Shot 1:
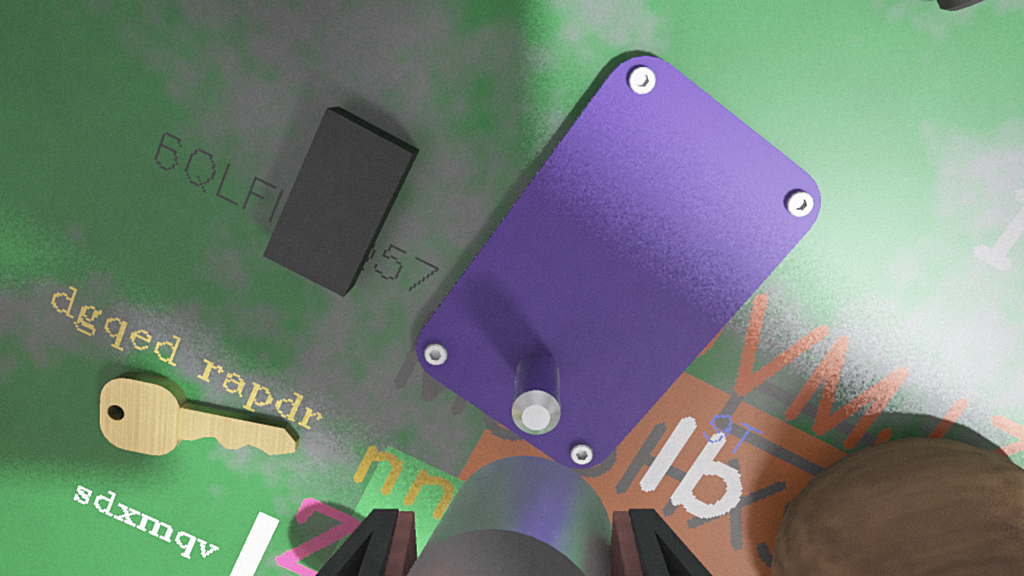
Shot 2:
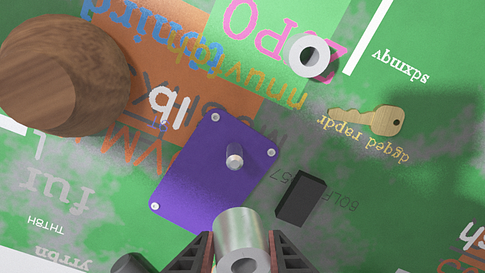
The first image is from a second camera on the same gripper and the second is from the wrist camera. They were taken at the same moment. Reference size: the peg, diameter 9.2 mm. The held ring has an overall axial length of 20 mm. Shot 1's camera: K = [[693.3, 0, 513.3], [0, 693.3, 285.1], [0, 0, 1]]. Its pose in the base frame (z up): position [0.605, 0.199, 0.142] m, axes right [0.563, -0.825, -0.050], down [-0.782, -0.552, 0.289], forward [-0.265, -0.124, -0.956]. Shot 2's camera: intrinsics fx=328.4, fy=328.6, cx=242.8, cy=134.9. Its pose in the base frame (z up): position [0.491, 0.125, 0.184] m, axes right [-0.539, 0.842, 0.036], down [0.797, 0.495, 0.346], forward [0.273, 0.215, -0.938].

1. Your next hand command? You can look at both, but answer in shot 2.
Swing the held ring's rear end 6° left and 11° to the near side, pivoting on its leading end. Move the held ring 6.9 mm to the near side. Then push it straight on.
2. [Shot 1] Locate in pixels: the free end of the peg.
(535, 417)
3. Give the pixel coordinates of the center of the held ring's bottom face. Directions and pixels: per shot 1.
(528, 535)
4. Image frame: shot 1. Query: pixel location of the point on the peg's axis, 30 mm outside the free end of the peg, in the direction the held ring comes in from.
(532, 514)
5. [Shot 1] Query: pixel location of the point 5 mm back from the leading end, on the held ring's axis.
(522, 555)
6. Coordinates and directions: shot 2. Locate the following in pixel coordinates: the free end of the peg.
(234, 164)
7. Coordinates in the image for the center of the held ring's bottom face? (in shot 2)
(236, 225)
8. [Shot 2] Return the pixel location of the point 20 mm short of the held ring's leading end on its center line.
(244, 265)
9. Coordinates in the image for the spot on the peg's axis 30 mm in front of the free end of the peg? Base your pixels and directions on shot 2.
(235, 192)
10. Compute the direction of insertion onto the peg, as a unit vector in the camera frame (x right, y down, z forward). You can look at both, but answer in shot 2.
[-0.04, -0.35, 0.94]
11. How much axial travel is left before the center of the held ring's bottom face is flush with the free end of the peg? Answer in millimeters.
44.1 mm
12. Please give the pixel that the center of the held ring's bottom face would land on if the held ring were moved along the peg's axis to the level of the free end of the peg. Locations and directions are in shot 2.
(235, 175)
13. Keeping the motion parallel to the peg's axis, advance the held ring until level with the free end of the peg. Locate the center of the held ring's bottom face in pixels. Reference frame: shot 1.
(535, 383)
